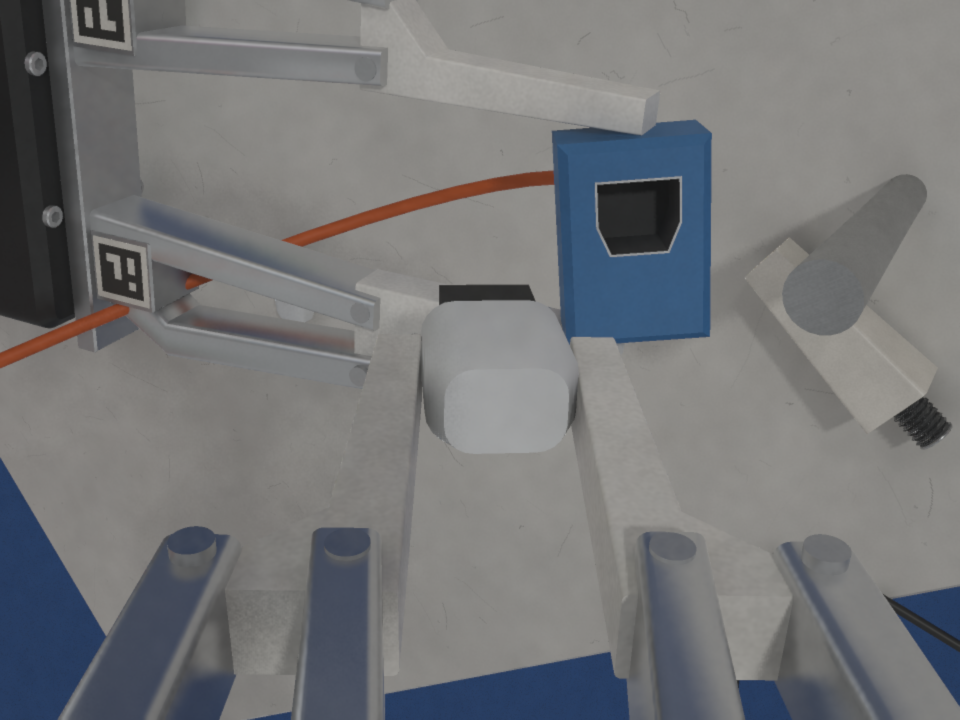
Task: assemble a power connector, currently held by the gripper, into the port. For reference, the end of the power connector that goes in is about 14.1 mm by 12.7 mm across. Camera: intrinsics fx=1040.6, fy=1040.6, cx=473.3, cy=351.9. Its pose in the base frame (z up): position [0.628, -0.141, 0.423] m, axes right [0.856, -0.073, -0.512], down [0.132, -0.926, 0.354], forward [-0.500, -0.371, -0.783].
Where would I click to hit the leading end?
(483, 321)

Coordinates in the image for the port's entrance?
(638, 217)

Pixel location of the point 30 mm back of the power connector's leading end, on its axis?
(503, 399)

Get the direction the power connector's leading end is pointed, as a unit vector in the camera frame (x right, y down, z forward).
[-0.08, -0.37, 0.93]

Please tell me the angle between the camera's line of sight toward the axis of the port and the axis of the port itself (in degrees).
17°

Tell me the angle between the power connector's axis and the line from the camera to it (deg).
21°

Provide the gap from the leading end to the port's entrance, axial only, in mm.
26.1 mm

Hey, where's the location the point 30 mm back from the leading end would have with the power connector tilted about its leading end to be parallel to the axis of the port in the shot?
(484, 399)

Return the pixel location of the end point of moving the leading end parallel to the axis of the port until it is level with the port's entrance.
(482, 272)

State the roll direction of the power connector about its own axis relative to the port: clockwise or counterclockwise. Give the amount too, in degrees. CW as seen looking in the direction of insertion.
clockwise, 5°

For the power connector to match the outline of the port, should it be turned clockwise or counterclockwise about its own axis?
counterclockwise

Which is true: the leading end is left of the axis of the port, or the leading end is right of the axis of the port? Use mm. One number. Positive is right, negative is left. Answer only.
-29.8

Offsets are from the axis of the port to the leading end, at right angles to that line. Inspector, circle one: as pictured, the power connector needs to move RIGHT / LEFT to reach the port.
Right

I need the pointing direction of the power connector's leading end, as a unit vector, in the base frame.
[-0.58, 0.01, -0.81]

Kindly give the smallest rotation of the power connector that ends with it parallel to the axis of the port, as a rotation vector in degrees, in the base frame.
[0, -5, 0]

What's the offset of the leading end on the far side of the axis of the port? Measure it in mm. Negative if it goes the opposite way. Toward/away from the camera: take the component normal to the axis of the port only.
2.1

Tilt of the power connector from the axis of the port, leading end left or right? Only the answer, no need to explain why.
left

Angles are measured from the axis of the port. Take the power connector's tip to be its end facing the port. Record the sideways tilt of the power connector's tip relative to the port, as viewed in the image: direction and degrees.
Left, 5°

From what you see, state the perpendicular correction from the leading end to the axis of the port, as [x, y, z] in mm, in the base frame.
[24.7, 8.2, -14.7]
